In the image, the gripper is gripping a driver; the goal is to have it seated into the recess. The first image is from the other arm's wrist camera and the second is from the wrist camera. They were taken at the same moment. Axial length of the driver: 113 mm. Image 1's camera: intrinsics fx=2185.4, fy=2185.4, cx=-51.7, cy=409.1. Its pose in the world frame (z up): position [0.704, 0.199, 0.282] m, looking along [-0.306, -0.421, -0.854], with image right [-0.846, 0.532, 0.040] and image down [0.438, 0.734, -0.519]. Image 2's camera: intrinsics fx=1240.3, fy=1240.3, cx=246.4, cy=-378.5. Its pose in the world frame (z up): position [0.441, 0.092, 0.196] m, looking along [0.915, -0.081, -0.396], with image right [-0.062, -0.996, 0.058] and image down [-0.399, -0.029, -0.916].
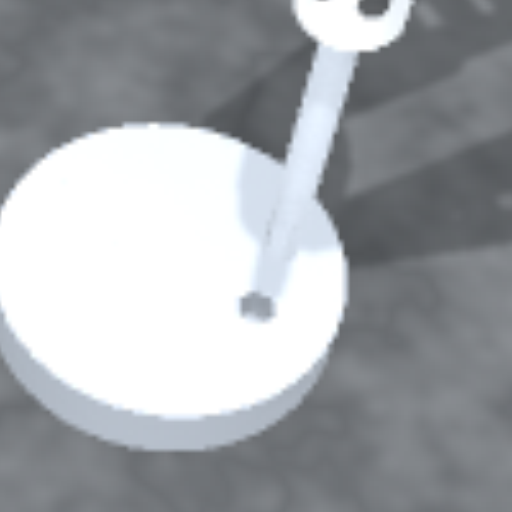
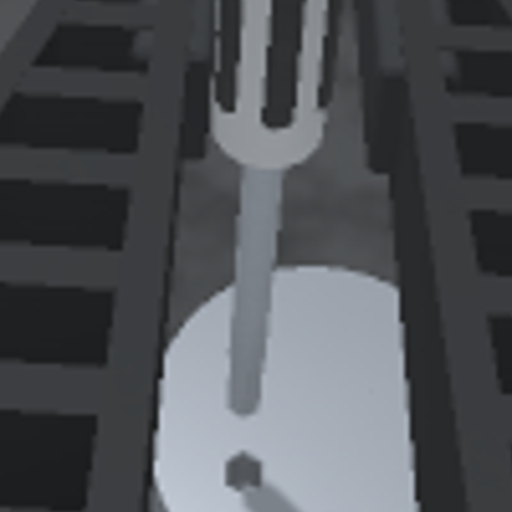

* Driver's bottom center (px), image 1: x=279, y=251
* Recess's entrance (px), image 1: x=257, y=306
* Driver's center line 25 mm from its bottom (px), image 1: x=310, y=143
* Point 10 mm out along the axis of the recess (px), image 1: x=268, y=268
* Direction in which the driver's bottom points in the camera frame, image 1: [-0.04, 0.52, 0.85]
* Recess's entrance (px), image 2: x=244, y=472
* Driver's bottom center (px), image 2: x=243, y=401
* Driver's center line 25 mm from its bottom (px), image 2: x=253, y=276
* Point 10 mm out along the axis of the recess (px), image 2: x=248, y=427
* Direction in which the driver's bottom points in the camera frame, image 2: [-0.06, 0.92, 0.40]
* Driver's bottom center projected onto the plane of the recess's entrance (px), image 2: x=237, y=472
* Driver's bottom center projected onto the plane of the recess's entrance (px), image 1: x=261, y=311
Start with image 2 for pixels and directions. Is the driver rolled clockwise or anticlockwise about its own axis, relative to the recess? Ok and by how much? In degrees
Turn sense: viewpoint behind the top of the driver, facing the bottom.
Unclear from this view: probably between 20 degrees clockwise and 14 degrees anticlockwise. A closer look or another angle would help.
